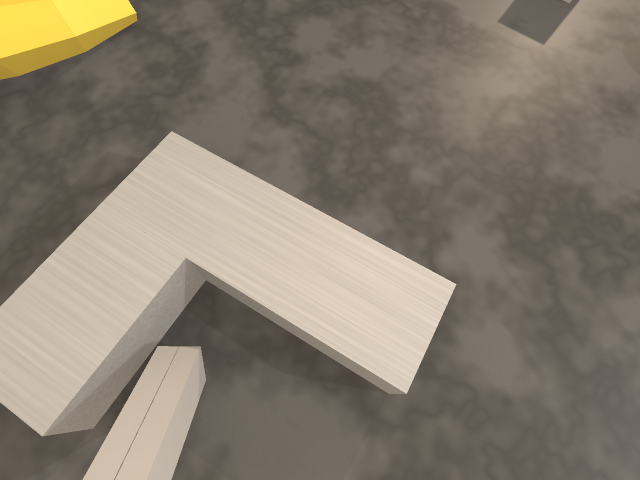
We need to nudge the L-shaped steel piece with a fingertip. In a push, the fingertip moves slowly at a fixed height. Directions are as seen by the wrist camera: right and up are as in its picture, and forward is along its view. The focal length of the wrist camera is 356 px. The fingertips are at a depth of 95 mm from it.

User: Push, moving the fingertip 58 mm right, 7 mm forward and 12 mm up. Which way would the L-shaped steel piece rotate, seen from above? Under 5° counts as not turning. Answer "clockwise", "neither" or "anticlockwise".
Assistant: anticlockwise

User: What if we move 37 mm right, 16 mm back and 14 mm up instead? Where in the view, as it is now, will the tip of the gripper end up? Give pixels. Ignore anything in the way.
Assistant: (321, 322)

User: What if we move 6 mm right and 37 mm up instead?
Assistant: (207, 221)

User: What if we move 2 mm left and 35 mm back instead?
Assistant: (91, 431)
